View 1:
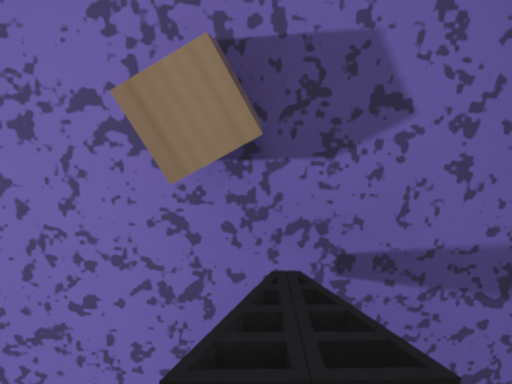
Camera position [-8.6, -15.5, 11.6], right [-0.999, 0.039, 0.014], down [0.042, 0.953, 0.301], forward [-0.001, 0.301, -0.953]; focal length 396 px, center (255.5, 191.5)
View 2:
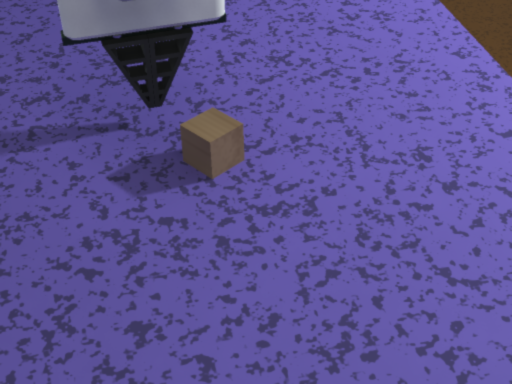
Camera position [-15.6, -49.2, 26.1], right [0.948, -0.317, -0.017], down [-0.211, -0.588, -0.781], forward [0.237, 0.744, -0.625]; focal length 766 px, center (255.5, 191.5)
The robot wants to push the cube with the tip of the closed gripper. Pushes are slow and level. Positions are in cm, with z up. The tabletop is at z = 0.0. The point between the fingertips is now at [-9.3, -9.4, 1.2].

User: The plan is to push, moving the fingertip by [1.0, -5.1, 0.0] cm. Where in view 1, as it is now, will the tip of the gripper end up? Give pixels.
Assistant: [243, 107]

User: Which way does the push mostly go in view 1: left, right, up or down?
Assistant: up

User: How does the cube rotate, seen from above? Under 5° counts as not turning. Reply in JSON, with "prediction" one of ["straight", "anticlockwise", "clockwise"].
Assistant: {"prediction": "anticlockwise"}
